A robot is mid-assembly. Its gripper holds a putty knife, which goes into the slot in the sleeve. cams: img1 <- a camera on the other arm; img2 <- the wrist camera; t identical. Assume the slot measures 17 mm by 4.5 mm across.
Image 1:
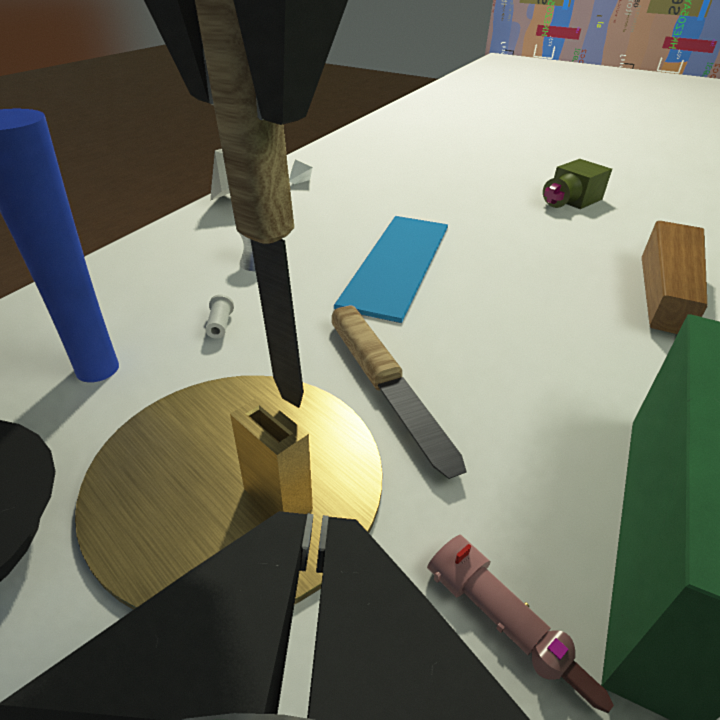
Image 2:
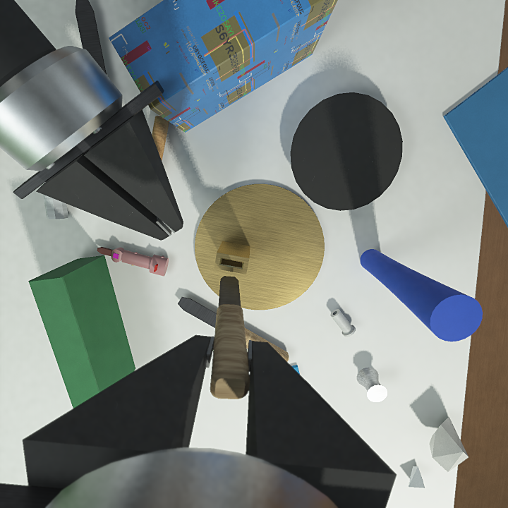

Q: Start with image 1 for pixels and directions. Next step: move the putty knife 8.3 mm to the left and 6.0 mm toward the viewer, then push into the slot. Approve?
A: Not yet. Swing the putty knife's back end 3 deg to the right and 4 deg toward the viewer, pivoting on its tip. Roll it 4 deg clockwise, as seen from its back end. Then make that move, and guide it straight in.
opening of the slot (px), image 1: (268, 423)
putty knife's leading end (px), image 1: (290, 402)
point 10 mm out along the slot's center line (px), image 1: (266, 402)
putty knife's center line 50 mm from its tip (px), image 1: (272, 272)
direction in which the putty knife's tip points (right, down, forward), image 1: [0.04, 0.81, 0.59]
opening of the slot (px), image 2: (231, 263)
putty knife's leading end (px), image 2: (229, 276)
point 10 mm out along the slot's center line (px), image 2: (230, 267)
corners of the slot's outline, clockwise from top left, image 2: (221, 258), (242, 262), (241, 268), (220, 264)
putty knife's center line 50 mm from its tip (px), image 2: (229, 304)
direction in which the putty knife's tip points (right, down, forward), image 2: [-0.08, -0.27, 0.96]
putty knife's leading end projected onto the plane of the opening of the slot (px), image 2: (229, 275)
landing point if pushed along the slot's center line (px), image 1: (291, 408)
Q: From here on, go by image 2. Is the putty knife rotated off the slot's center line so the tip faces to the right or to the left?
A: left
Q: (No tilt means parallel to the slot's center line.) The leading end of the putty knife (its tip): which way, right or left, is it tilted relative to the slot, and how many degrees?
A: Left, 5°
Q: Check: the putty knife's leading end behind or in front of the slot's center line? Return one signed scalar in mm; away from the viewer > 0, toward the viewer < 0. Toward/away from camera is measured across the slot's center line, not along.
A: 10.1
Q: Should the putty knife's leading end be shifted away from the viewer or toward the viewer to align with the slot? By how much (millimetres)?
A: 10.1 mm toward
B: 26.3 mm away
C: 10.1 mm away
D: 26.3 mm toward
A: A
